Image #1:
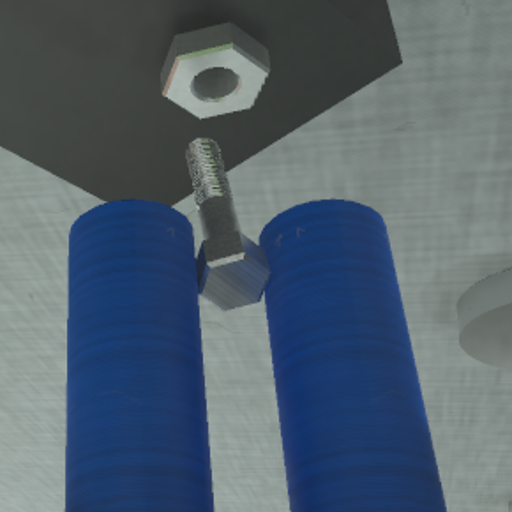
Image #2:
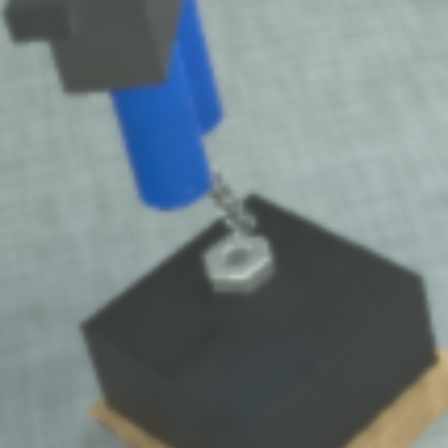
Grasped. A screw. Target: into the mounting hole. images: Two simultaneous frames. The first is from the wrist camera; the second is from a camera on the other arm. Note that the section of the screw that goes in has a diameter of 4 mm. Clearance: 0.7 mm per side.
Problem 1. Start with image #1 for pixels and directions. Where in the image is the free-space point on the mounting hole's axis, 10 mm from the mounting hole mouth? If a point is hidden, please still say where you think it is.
[222, 151]
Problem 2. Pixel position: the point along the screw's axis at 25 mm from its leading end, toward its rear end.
[233, 282]
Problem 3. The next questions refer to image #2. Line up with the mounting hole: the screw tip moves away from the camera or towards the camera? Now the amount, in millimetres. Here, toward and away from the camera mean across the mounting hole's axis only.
away, 2.5 mm
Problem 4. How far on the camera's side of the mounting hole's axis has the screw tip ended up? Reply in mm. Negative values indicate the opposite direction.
2.5
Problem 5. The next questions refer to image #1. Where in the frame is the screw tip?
[202, 151]
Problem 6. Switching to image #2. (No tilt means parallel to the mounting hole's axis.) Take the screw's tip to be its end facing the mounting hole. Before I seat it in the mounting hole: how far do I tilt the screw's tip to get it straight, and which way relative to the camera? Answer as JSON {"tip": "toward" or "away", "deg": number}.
{"tip": "away", "deg": 7}
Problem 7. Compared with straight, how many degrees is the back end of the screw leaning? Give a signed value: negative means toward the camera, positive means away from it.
+7°
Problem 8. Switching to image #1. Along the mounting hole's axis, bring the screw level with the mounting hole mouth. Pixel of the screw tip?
[198, 104]
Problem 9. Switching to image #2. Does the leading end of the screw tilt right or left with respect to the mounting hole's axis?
right
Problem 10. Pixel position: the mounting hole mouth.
[236, 254]
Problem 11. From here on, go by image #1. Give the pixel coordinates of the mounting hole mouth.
[215, 85]
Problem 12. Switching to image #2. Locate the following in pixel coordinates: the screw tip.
[245, 227]
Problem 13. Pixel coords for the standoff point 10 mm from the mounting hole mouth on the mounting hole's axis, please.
[225, 211]
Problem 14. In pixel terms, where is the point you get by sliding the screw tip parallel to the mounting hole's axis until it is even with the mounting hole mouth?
[253, 259]
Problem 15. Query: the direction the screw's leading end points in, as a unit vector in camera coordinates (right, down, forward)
[0.51, 0.75, 0.43]
